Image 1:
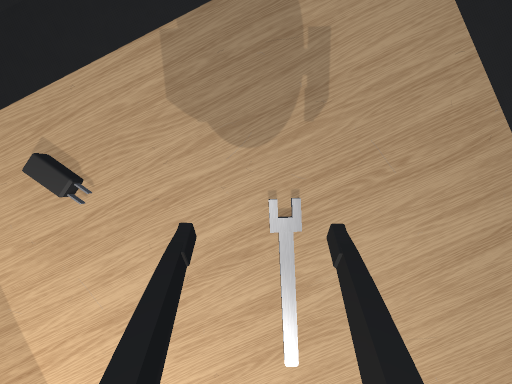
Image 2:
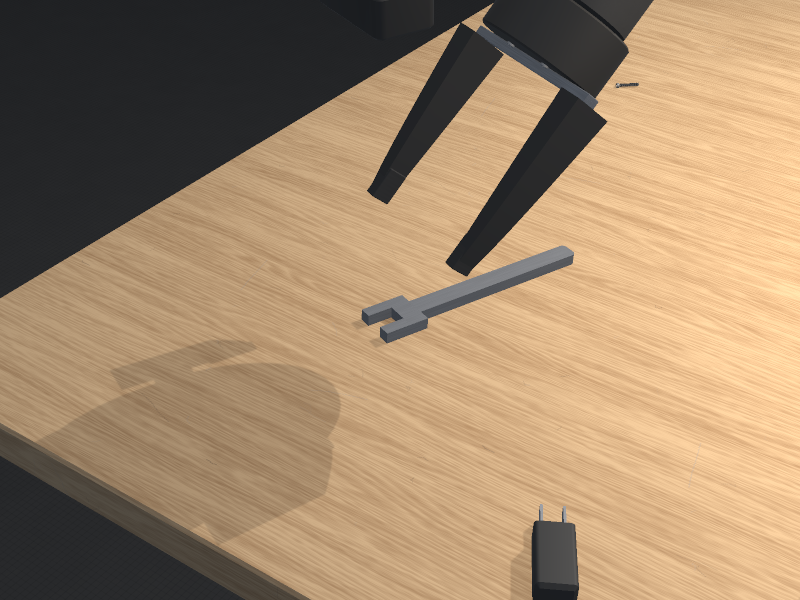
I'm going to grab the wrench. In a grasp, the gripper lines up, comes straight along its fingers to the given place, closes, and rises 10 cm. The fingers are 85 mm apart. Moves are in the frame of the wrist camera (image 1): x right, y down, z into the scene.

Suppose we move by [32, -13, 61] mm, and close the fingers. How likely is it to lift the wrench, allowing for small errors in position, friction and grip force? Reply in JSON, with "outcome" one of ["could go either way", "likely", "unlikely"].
{"outcome": "unlikely"}

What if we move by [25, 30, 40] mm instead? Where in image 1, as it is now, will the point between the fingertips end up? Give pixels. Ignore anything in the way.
[290, 258]
